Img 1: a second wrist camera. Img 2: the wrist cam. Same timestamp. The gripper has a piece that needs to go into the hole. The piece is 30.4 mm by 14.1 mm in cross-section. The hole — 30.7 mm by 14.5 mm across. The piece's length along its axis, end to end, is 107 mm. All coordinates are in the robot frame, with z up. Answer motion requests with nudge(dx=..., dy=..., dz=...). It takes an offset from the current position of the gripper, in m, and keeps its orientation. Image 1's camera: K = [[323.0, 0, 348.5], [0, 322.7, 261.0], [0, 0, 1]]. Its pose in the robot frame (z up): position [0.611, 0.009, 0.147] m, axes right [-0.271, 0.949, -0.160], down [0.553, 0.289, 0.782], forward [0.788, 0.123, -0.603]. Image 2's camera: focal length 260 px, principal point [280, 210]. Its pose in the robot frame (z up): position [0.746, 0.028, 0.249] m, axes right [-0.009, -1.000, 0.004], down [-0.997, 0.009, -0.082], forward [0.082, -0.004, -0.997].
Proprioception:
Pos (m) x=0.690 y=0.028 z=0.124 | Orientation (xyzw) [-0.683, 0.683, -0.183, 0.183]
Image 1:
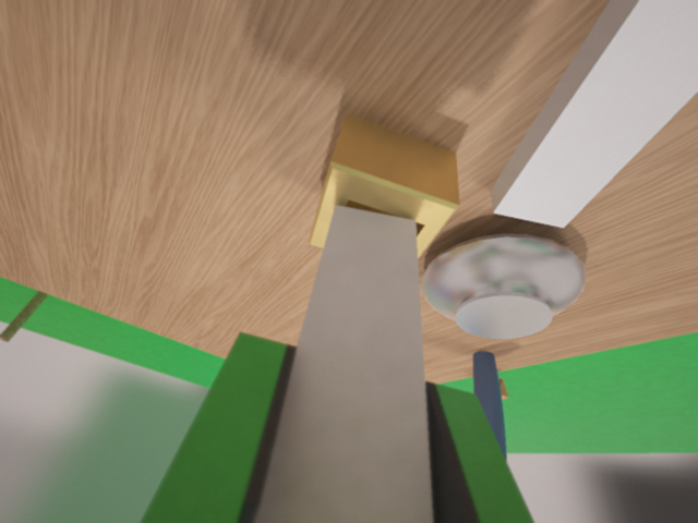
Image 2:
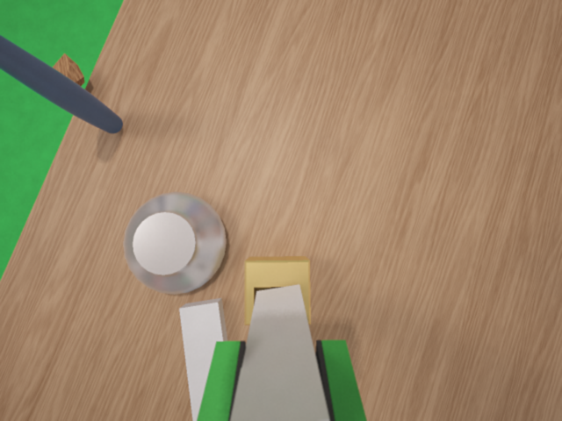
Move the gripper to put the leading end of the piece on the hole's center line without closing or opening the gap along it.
nudge(dx=0.000, dy=0.003, dz=0.000)
